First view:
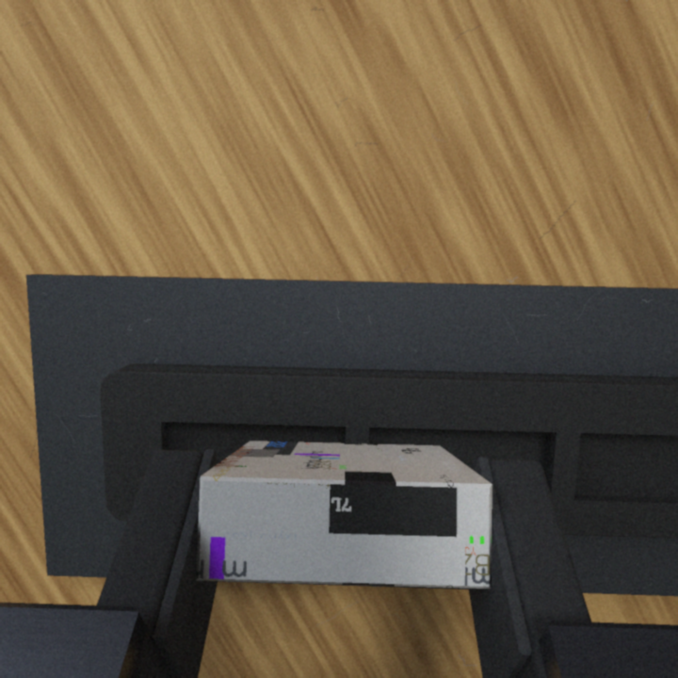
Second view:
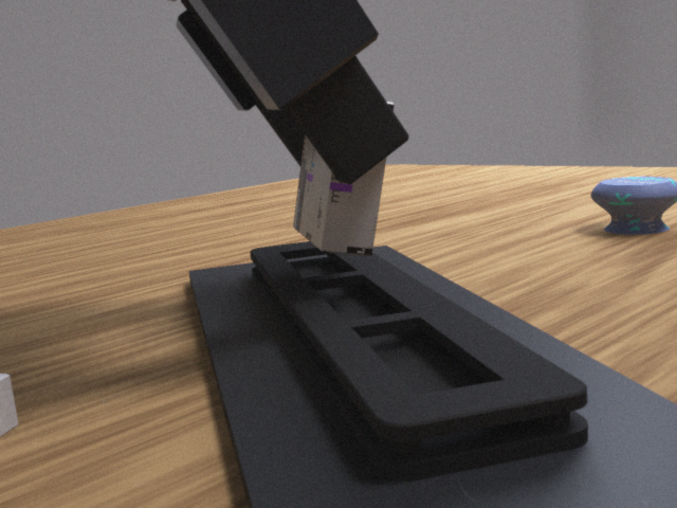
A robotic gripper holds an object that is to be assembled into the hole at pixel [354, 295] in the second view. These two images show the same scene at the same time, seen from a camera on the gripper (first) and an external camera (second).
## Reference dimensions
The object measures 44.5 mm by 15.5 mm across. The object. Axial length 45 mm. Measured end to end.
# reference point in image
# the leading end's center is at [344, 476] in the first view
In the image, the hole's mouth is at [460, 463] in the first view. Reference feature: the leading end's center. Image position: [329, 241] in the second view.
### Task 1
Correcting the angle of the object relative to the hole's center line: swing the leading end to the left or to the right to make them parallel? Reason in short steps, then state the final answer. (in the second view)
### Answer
Leading end at [329, 241]
10 mm back along its center line: [333, 210]
If it were straight, that would be at [326, 210]
The difference has a component of 6.9 px to the right
At about 3.17 px/mm, that's 6.9 / 3.17 = 2.2 mm
Its back end leans asin(2.2 / 10) = 13° that way, so its leading end points to the left
=> Right
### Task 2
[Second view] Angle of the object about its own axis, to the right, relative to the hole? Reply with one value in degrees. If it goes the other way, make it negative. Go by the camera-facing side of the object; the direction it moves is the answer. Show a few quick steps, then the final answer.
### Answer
Across its leading end, its midline runs from [307, 239] to [350, 243]
Matched to the hole, that would run from [307, 239] to [350, 243]
So it's rolled about 0°
=> 0
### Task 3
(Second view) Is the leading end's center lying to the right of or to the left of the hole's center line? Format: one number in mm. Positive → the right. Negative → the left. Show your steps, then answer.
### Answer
Leading end at [329, 241], hole at [354, 295]
Gap along the axis ≈ 10.7 mm
Pushed straight in, it lands at [331, 274]
Its miss has a component of 21.1 px to the left
Scale that way ≈ 3.31 px/mm
Offset = 21.1 / 3.31 = 6.4 mm
=> -6.4
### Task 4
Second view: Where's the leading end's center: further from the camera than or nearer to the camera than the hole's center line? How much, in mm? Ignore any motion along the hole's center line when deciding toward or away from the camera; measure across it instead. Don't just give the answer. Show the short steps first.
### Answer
The second view: leading end at [329, 241], hole at [354, 295]
The first view: leading end at [344, 476], hole at [460, 463]
Let g be the gap along the axis, d the offset away from the second view's camera, and s the offset to the right in the second view
s ≈ -6.4 mm
In the second view it looks 17.7 mm out along the axis: 0.97 g + 0.25 d = 17.7
In the first view it looks -25.5 mm across the axis (right is positive): -0.73 d + 0.68 s = -25.5
Solving: g = 10.8 mm, d = 29.0 mm
=> 29.0 mm further
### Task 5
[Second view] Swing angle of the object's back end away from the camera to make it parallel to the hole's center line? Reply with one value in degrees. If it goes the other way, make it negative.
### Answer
-2
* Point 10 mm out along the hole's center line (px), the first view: [469, 480]
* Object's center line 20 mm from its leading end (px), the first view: [344, 495]
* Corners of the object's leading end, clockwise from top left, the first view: [252, 442], [437, 447], [436, 510], [250, 505]
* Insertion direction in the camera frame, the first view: [0.02, -0.15, 0.99]
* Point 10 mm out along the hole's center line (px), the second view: [352, 260]
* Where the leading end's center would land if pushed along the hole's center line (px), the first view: [344, 459]
